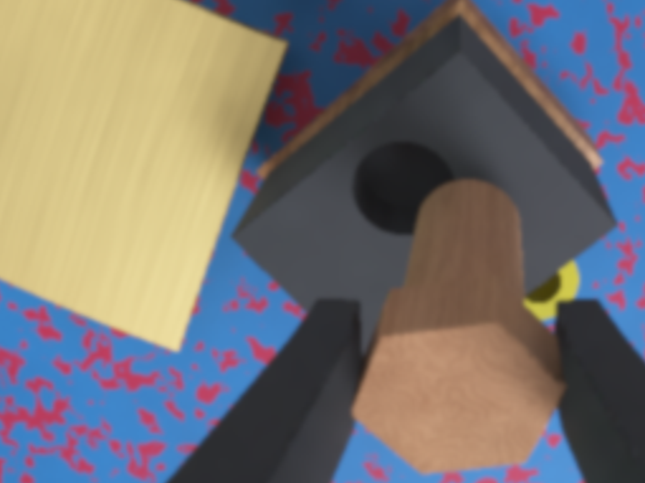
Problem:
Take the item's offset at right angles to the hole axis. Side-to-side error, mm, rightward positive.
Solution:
16 mm
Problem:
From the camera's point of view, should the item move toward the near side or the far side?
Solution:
Toward the near side.
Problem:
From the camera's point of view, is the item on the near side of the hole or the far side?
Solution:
The far side.
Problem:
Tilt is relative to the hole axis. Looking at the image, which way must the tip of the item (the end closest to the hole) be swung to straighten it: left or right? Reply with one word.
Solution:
left
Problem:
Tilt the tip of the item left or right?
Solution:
Left
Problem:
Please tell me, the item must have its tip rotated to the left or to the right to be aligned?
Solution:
To the left.
